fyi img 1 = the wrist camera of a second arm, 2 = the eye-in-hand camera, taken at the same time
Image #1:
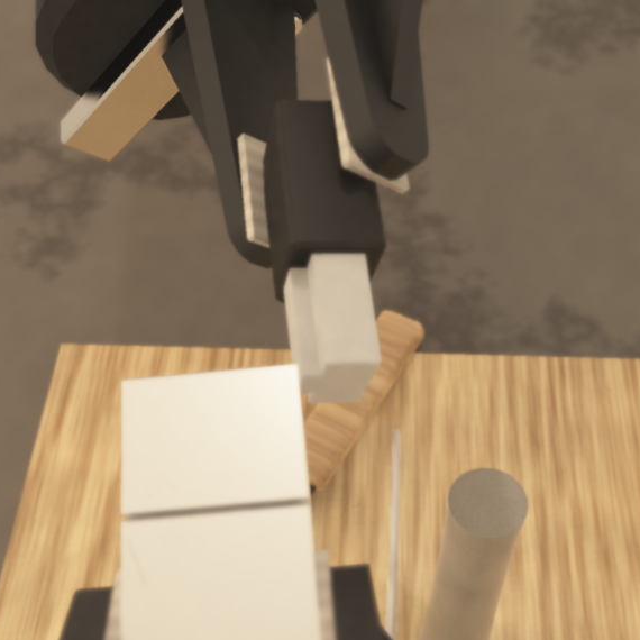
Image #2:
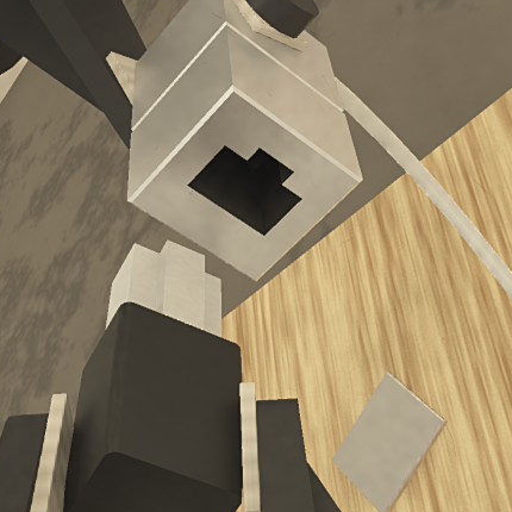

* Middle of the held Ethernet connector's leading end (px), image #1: (343, 384)
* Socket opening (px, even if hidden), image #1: (220, 408)
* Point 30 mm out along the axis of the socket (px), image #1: (211, 208)
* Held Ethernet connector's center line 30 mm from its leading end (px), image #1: (315, 178)
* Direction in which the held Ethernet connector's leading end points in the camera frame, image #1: [0.10, 0.92, -0.38]
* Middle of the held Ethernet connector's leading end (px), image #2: (166, 280)
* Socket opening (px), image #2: (245, 192)
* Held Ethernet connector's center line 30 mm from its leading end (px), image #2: (155, 456)
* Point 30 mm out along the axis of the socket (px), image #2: (264, 369)
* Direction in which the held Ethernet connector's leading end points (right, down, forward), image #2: [-0.02, -0.55, 0.83]
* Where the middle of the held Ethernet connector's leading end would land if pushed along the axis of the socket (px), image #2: (166, 271)
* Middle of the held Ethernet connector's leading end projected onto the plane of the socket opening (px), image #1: (345, 397)

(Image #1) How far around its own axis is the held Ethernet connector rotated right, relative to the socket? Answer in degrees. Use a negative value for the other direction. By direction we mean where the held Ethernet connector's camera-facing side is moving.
12

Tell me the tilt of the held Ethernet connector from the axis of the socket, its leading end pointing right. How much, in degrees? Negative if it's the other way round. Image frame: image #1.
2

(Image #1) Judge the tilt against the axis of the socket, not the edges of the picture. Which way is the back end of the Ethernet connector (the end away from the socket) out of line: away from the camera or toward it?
Toward it

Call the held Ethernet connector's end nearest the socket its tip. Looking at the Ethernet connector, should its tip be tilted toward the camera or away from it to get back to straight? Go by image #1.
toward

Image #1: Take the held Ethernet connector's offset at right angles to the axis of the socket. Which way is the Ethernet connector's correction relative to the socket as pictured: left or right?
Left

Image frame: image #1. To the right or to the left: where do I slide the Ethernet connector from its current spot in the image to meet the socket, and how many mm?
To the left, 15 mm

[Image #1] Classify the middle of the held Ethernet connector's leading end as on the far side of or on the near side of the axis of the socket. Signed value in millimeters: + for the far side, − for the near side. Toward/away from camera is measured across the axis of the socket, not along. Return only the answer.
-1
